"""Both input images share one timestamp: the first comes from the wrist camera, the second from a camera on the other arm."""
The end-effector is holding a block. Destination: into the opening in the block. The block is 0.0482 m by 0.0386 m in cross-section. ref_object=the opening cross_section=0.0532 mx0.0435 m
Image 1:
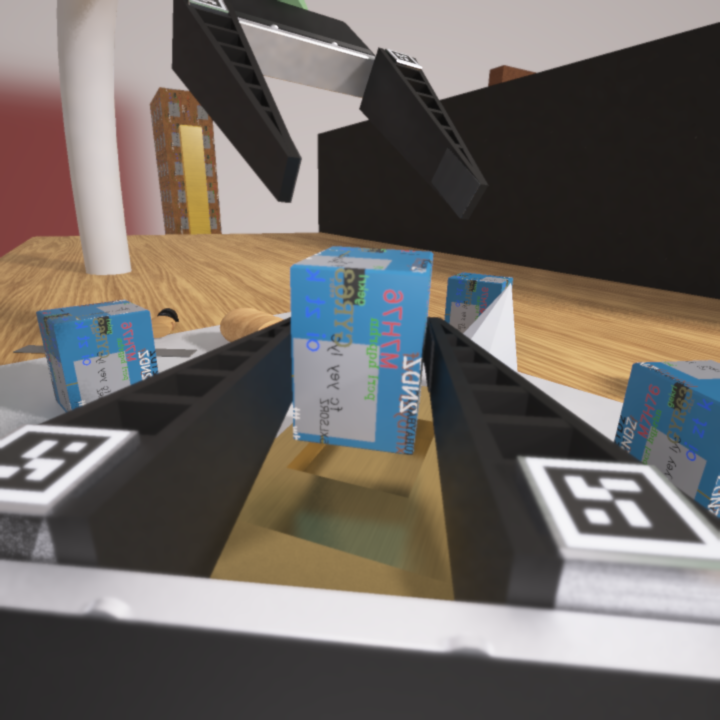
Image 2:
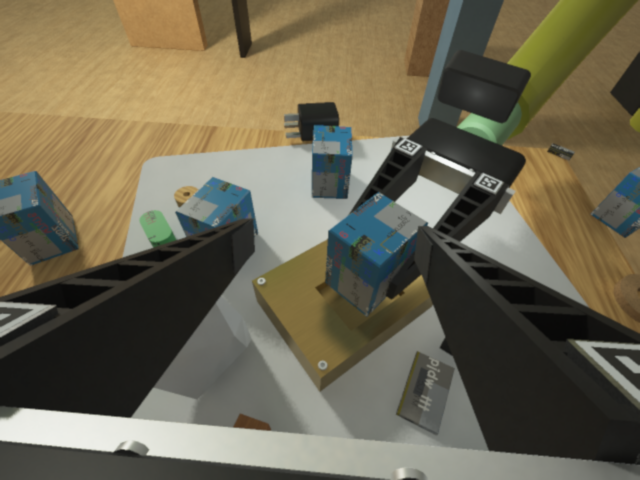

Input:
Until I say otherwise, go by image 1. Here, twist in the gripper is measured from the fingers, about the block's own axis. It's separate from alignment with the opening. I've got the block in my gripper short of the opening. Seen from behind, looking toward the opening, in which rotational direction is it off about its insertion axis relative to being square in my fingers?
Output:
Clockwise
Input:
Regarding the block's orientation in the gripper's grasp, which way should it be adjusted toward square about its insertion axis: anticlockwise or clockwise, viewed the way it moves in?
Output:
Anticlockwise
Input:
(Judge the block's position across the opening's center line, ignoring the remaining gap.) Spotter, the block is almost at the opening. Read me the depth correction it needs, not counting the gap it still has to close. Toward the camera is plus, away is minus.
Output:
-3 mm
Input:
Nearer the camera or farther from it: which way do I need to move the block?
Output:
Farther from it.
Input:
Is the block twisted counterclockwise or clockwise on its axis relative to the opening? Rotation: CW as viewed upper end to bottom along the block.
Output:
Counterclockwise
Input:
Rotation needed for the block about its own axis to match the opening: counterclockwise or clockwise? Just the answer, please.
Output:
Clockwise
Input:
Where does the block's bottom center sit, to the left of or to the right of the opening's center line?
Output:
Left
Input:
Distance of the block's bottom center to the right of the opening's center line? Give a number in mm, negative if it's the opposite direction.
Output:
-2
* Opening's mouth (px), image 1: [370, 443]
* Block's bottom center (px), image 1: [364, 413]
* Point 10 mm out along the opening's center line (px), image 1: [371, 419]
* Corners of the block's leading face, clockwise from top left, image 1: [331, 383], [418, 392], [409, 455], [297, 440]
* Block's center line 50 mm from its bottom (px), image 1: [370, 278]
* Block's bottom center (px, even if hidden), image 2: [367, 279]
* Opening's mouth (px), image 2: [360, 290]
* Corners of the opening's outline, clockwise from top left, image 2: [314, 287], [367, 255], [405, 292], [351, 331]
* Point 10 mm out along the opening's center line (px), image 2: [361, 283]
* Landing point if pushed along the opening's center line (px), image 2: [364, 289]
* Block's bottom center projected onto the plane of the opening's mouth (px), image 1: [363, 446]
